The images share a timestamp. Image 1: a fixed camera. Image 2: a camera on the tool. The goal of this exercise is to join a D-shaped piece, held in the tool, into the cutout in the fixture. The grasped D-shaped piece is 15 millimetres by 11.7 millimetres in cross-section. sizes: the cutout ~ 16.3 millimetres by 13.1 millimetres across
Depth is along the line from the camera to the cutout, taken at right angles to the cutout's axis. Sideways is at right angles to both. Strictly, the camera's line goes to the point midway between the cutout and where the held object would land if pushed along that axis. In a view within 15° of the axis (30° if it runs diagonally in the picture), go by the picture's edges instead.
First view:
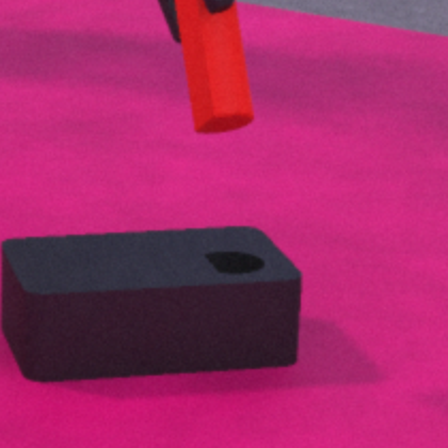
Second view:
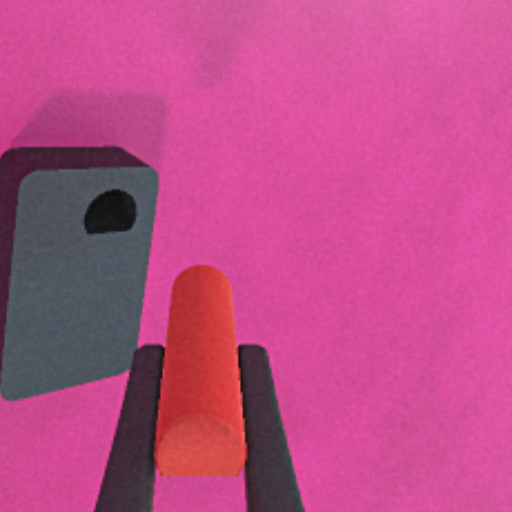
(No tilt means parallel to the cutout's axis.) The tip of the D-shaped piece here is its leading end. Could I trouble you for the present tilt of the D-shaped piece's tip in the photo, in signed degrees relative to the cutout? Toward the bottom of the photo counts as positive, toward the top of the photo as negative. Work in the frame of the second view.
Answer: -22.0°

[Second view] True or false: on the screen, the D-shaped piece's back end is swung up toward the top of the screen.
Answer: False

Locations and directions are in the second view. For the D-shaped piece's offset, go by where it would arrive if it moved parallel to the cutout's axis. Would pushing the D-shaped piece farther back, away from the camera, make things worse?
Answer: Yes

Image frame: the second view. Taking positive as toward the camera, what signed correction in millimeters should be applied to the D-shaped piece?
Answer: +10.8 mm

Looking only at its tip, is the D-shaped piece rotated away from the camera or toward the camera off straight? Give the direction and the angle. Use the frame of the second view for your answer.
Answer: Away from the camera, 23.7°

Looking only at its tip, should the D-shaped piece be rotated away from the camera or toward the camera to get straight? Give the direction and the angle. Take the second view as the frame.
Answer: Toward the camera, 23.7°

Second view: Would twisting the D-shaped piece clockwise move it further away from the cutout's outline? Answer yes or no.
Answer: No

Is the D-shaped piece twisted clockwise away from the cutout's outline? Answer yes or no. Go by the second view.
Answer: No
